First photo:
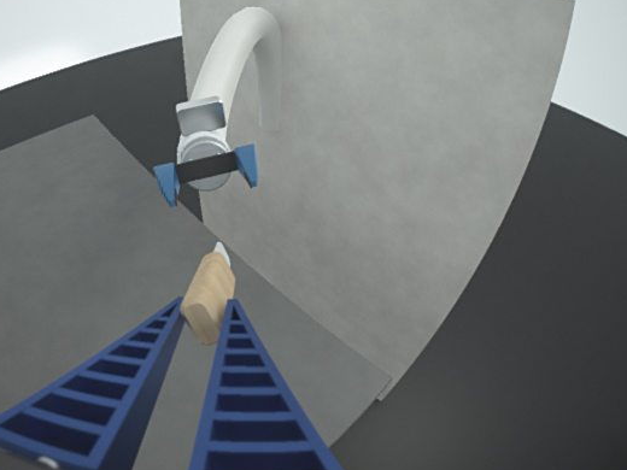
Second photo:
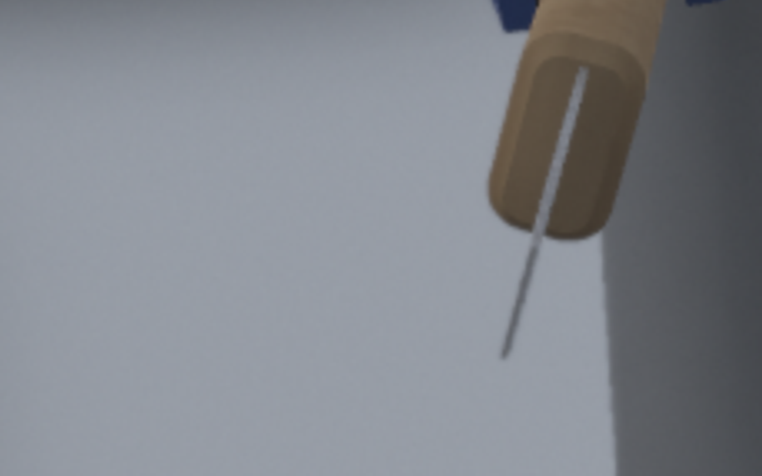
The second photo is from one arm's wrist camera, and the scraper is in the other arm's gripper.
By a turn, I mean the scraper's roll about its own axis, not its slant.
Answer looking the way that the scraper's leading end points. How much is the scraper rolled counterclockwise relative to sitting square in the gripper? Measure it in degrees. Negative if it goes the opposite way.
25

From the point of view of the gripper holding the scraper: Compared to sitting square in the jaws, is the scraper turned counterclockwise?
Yes

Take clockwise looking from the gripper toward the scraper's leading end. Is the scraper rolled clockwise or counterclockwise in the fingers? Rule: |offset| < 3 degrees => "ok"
Counterclockwise

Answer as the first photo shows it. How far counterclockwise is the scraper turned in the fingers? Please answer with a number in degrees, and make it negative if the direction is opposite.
25
